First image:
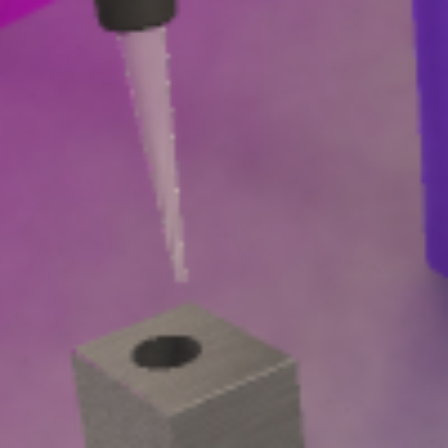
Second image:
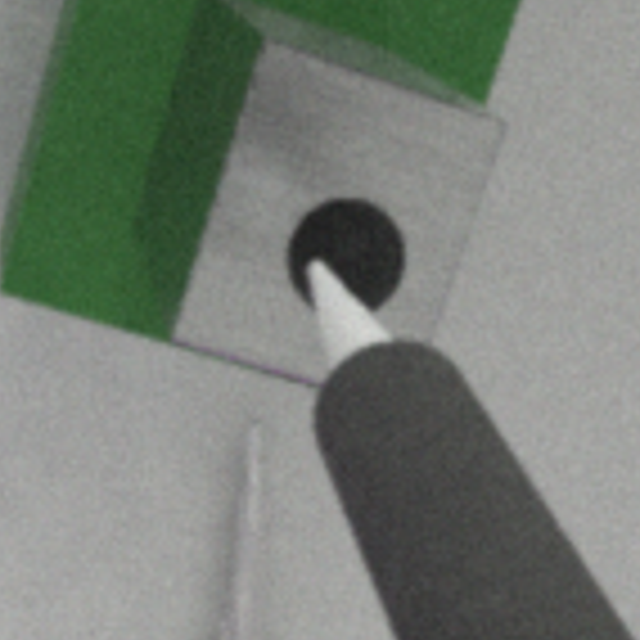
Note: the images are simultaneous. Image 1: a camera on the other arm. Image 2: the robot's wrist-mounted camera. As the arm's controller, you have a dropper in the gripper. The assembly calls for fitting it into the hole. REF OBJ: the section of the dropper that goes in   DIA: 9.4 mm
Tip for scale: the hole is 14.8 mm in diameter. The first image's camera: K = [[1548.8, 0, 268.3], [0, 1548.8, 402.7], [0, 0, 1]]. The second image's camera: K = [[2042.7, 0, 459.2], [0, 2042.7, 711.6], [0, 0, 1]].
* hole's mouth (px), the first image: (166, 351)
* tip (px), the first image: (181, 279)
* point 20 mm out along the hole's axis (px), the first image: (154, 263)
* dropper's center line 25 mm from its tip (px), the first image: (161, 161)
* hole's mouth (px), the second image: (346, 258)
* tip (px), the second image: (316, 270)
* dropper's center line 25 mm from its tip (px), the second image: (348, 331)
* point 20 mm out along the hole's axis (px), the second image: (374, 294)
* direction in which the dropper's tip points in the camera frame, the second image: [-0.19, -0.44, 0.87]
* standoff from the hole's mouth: 14.2 mm
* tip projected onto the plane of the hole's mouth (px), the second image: (300, 246)
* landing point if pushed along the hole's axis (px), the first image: (188, 341)
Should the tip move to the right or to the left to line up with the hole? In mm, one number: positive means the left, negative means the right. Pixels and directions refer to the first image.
+4.9
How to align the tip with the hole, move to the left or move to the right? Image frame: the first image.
left
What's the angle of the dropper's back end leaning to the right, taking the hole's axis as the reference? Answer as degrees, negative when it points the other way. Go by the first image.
-2.0
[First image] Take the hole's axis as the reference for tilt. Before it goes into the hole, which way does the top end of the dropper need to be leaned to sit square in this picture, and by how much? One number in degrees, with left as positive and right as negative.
-2.0°
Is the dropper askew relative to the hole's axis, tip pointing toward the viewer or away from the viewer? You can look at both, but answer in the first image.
toward
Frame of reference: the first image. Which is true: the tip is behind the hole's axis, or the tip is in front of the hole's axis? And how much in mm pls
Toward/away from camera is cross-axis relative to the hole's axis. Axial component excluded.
3.2 mm behind
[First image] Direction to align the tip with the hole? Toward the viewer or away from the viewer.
toward
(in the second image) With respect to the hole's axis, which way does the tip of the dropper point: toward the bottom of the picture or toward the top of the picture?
up
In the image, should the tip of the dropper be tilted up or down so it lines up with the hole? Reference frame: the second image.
down
